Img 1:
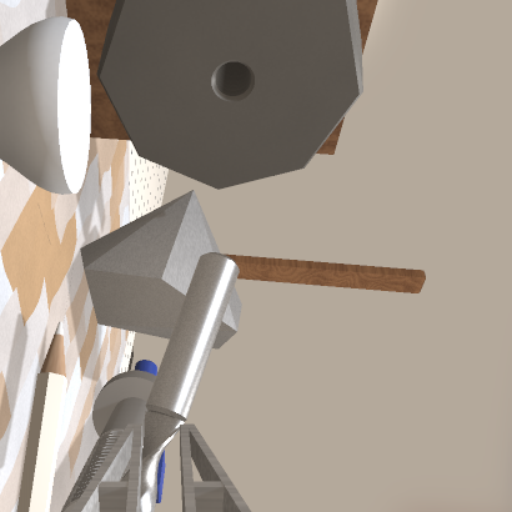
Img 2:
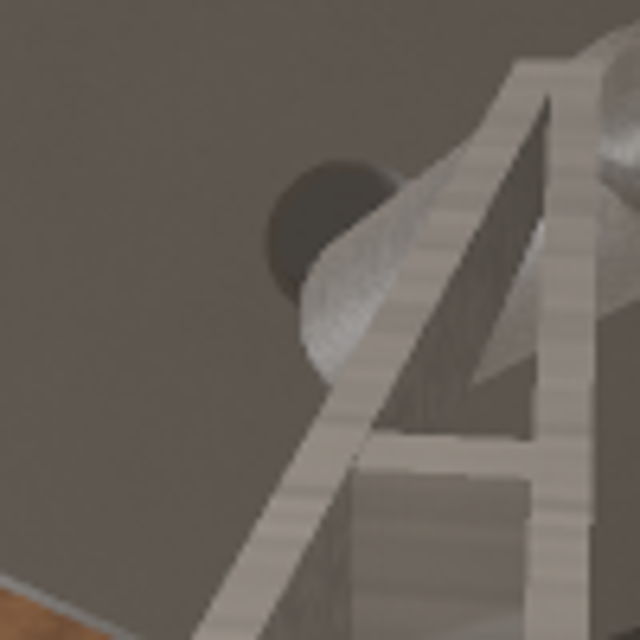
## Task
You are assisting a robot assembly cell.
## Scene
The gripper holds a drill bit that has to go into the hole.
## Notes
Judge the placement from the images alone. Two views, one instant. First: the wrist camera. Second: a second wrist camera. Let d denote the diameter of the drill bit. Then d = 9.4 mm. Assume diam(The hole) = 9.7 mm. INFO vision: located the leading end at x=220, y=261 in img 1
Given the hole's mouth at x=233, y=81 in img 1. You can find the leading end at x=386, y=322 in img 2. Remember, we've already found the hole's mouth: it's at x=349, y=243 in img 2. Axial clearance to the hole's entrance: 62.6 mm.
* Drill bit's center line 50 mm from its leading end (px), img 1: x=145, y=471
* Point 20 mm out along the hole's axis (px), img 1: x=227, y=133
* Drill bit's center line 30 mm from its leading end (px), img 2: x=609, y=179
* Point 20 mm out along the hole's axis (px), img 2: x=365, y=258
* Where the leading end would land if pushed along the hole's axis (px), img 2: x=332, y=257
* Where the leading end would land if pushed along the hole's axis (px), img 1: x=237, y=78

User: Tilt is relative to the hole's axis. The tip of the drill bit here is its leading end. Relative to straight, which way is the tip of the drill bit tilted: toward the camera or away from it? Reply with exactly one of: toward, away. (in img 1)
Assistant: toward

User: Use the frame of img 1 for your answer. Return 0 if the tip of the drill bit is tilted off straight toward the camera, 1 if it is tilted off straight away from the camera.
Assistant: 0

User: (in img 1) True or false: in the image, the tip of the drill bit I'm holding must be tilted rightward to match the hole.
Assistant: False

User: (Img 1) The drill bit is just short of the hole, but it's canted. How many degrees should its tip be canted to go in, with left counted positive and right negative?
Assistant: +13.6°

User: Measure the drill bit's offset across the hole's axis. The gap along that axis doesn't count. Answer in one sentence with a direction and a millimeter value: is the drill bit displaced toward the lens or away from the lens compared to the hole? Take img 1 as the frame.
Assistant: It is displaced 1.0 mm toward the lens.

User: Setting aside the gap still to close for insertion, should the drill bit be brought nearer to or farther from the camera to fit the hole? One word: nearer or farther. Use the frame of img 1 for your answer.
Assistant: farther

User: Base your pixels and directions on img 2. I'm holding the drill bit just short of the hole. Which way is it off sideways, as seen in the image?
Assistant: Left.

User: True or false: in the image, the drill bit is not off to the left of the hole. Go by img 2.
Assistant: False
